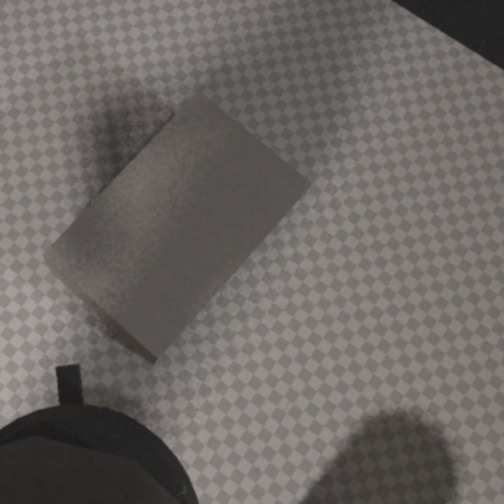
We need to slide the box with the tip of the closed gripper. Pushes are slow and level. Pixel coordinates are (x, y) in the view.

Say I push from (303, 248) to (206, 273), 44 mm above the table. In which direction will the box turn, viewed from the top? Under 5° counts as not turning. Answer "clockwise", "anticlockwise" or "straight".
clockwise
